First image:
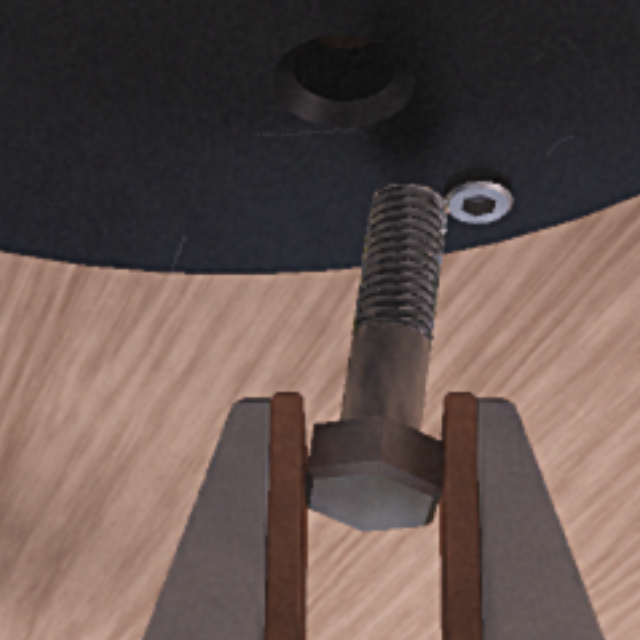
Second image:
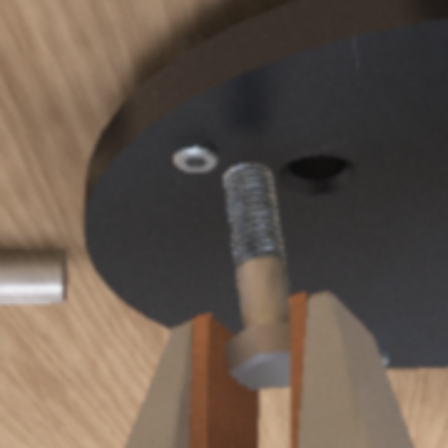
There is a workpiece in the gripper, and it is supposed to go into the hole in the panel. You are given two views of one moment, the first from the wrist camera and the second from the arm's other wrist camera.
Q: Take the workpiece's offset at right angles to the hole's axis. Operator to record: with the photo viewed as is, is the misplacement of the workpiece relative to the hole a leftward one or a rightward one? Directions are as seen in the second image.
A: Leftward
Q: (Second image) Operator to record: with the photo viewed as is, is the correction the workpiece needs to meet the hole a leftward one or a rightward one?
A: Rightward
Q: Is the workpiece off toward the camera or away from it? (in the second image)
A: toward
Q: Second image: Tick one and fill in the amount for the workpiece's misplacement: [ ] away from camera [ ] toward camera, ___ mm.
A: Toward camera, 7.0 mm
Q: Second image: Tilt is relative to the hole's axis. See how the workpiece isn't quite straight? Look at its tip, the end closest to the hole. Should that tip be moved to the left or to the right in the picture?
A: Right
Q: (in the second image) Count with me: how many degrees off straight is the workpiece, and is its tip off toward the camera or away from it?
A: 3 degrees, away from the camera.
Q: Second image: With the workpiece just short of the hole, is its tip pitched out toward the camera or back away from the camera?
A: Back away from the camera
